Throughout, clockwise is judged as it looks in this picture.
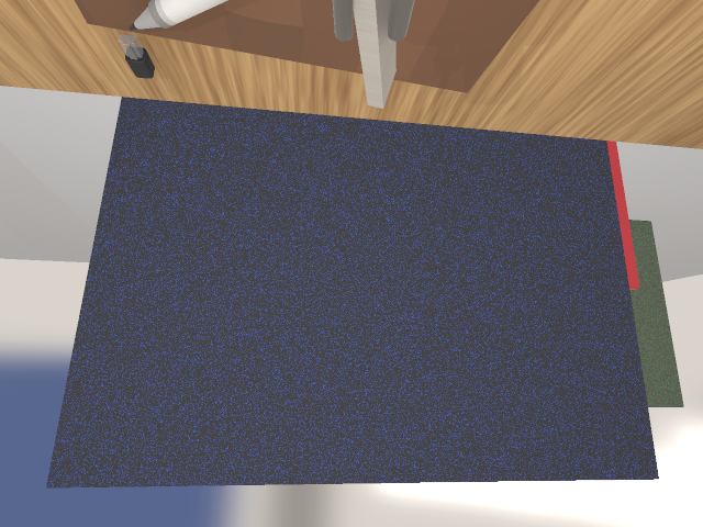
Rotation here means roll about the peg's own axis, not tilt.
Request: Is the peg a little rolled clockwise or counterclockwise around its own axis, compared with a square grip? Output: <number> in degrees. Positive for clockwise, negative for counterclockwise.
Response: 18
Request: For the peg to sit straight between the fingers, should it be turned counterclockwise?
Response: yes
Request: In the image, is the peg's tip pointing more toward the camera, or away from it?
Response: away
